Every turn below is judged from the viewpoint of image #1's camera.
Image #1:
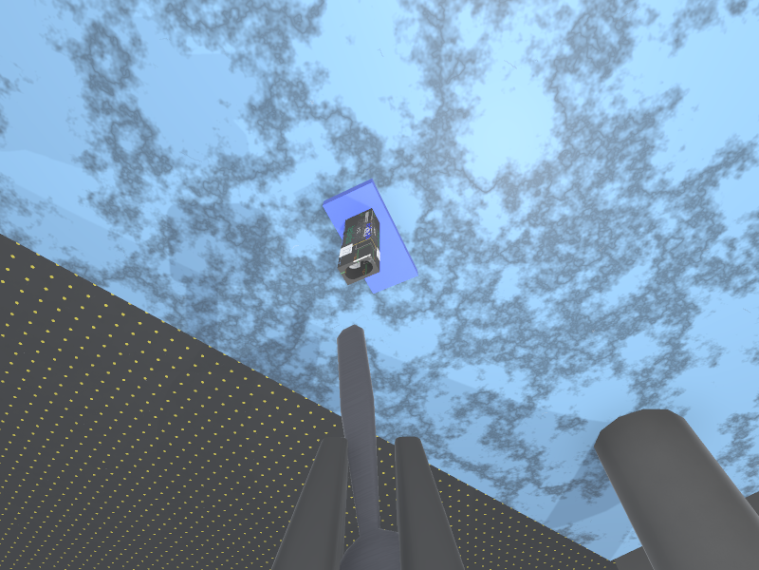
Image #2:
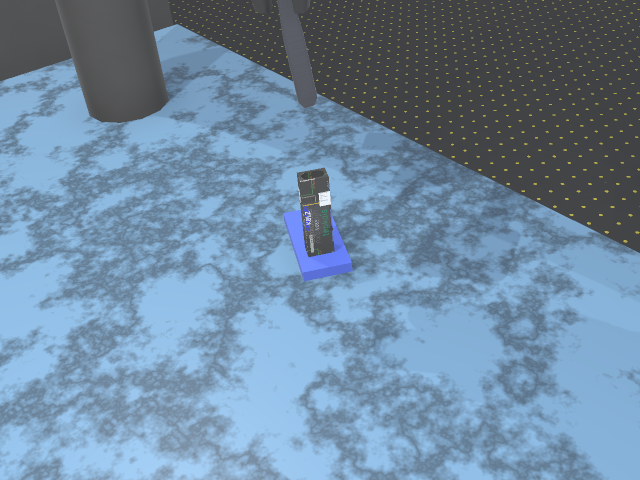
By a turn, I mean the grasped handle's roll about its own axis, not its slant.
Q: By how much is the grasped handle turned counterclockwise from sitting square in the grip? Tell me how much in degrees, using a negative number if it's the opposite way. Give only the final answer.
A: 26
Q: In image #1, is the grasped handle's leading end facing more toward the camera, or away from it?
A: Away
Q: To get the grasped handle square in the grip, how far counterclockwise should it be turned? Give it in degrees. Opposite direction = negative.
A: -26
